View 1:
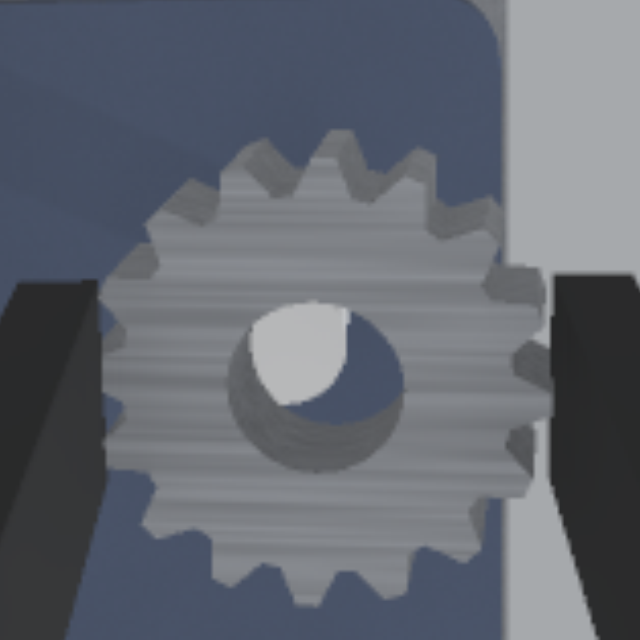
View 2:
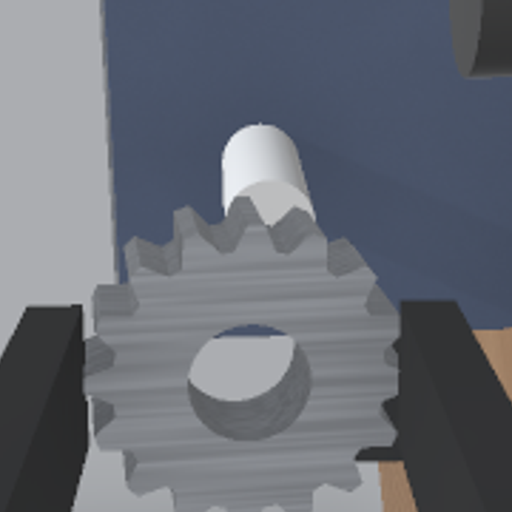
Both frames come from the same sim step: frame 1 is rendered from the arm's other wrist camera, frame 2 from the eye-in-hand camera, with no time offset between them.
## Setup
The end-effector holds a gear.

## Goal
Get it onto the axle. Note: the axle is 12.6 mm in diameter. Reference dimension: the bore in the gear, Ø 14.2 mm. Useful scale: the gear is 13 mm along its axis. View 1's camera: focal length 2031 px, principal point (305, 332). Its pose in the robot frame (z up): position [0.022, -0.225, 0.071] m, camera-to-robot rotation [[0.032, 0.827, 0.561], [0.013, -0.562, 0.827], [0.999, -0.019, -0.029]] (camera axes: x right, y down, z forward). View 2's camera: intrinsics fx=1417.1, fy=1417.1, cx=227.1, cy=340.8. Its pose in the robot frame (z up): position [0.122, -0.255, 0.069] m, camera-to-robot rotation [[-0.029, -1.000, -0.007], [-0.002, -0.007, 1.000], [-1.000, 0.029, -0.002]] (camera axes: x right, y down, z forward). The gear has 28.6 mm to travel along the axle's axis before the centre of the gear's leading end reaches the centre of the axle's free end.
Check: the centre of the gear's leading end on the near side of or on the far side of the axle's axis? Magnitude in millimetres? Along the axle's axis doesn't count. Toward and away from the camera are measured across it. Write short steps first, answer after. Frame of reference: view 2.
View 2: leading end at (236, 346), axle at (270, 224)
View 1: leading end at (333, 345), axle at (283, 344)
Let g be the gap along the axis, d the offset away from view 2's camera, and s the offset to the right in view 2
s ≈ -5.9 mm
In view 2 it looks 14.0 mm out along the axis: 0.26 g + 0.96 d + 0.06 s = 14.0
In view 1 it looks -0.4 mm out along the axis: 0.27 g - 0.94 d + 0.21 s = -0.4
Solving: g = 28.4 mm, d = 7.3 mm
Answer: Far side, 7.3 mm

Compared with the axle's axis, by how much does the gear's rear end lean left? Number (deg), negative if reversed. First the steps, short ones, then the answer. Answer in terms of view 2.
Leading end at (236, 346)
10 mm back along its center line: (246, 375)
If it were straight, that would be at (238, 376)
The difference has a component of 8.9 px right
At about 8.69 px/mm, that's 8.9 / 8.69 = 1.0 mm
Its rear end leans asin(1.0 / 10) = 6° that way, so its leading end points left
Answer: -6
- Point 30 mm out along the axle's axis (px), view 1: (272, 436)
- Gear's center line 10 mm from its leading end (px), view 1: (319, 379)
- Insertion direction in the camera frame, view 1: [0.02, -0.26, 0.97]
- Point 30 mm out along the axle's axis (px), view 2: (280, 289)
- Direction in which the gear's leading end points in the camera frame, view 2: [-0.11, -0.33, 0.94]
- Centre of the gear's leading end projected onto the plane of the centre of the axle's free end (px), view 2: (232, 277)
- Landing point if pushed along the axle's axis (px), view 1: (336, 269)
